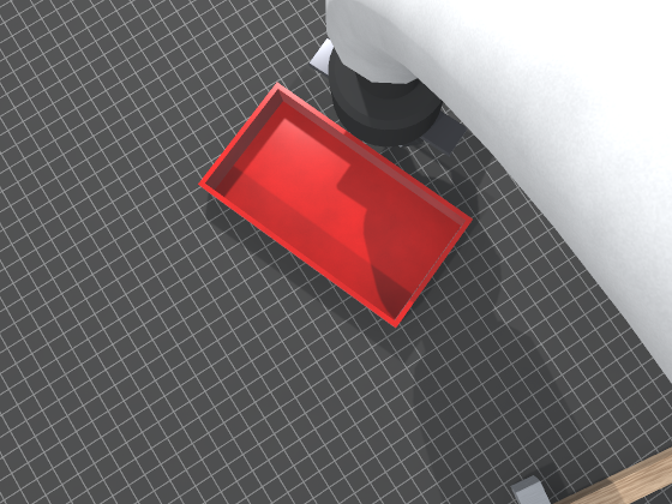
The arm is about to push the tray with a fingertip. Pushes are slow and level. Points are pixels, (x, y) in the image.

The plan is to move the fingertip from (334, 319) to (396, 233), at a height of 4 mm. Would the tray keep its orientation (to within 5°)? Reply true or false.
false
